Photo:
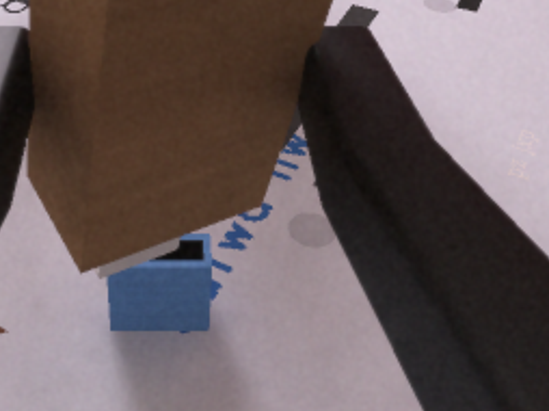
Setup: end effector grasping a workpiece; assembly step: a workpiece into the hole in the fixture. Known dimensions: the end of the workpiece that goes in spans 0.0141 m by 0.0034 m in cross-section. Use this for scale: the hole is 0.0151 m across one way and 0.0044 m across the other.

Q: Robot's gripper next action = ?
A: Tilt the workpiece's upper end 8° left and 4° away from the camera, pivoting on its leading end. Roll it 30° clockwise, as seen from its upper end. Shift the workpiece 4 mm right and 12 mm away from the camera. Then guide it straight in.

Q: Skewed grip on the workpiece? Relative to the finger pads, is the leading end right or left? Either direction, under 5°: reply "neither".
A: Left

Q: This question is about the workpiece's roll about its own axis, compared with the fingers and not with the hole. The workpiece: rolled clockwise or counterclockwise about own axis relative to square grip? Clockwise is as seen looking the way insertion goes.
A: Counterclockwise

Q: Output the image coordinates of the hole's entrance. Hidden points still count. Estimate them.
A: [159, 250]

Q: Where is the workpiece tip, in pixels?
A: [133, 256]

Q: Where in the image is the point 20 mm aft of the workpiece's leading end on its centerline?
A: [149, 167]

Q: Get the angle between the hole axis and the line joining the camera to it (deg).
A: 42

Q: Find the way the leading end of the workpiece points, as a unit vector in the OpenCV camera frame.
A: [-0.14, 0.77, 0.62]

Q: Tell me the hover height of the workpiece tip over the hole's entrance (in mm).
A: 12

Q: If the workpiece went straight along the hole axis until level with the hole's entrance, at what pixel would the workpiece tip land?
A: [135, 305]
